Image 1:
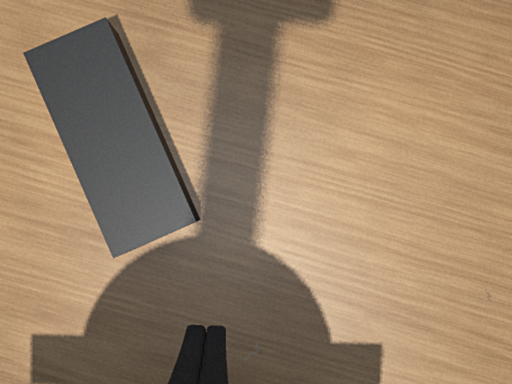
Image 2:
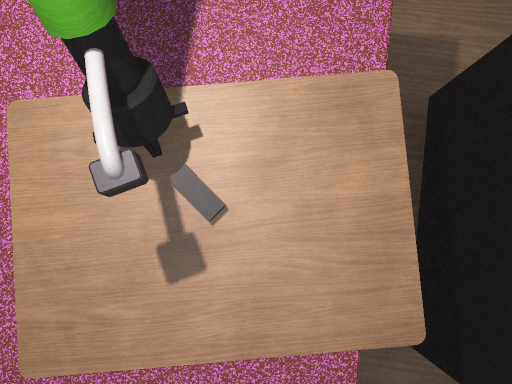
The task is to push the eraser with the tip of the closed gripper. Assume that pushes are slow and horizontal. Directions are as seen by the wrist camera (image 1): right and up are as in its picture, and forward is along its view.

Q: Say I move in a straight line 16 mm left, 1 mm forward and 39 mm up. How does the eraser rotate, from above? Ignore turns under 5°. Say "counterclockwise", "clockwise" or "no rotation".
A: no rotation
